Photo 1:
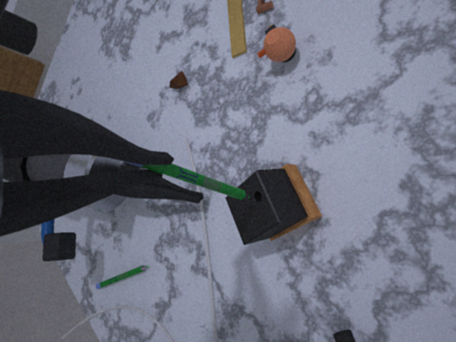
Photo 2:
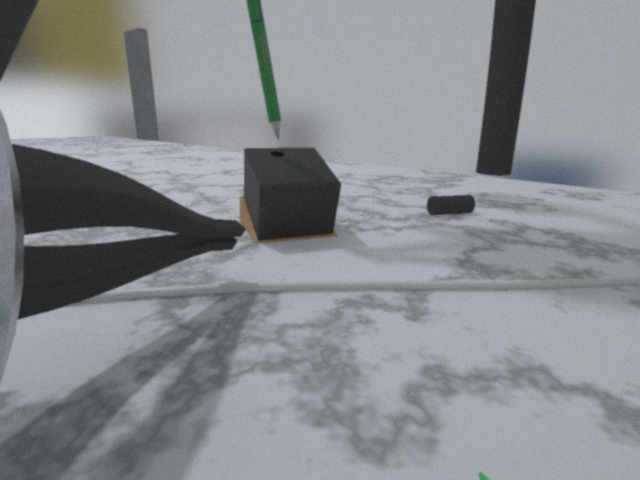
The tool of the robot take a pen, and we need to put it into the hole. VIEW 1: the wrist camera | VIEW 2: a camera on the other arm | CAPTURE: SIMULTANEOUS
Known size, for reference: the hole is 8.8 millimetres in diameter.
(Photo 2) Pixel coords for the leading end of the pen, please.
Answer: (278, 140)
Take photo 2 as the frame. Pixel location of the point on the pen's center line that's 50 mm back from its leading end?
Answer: (262, 49)
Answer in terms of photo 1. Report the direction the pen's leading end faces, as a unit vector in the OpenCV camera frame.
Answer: [0.62, 0.26, 0.74]
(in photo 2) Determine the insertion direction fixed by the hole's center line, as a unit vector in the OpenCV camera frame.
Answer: [-0.12, 0.81, 0.57]
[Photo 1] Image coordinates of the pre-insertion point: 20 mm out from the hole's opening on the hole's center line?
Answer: (238, 199)
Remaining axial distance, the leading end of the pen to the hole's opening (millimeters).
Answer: 8.9 mm
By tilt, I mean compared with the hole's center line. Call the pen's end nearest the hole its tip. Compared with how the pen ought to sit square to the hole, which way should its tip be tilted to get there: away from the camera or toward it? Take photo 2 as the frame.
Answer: Away from the camera
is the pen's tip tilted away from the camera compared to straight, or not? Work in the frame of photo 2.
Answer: no
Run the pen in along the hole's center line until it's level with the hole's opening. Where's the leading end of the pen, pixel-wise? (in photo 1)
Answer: (257, 196)
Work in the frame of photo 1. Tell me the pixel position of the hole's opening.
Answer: (257, 196)
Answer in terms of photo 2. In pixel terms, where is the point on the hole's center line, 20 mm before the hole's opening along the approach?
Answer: (279, 121)
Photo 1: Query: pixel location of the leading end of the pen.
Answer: (249, 197)
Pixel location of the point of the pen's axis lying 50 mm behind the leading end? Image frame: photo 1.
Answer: (207, 182)
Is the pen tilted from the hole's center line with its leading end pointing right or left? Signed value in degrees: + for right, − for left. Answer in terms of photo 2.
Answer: 14
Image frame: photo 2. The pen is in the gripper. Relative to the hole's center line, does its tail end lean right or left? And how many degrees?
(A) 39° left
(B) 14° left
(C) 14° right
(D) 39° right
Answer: B
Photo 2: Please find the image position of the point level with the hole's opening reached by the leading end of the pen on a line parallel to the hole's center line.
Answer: (277, 153)
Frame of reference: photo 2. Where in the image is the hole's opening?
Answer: (277, 153)
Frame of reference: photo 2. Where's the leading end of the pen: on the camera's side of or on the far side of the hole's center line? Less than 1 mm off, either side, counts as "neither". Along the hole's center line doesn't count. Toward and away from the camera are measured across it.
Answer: neither
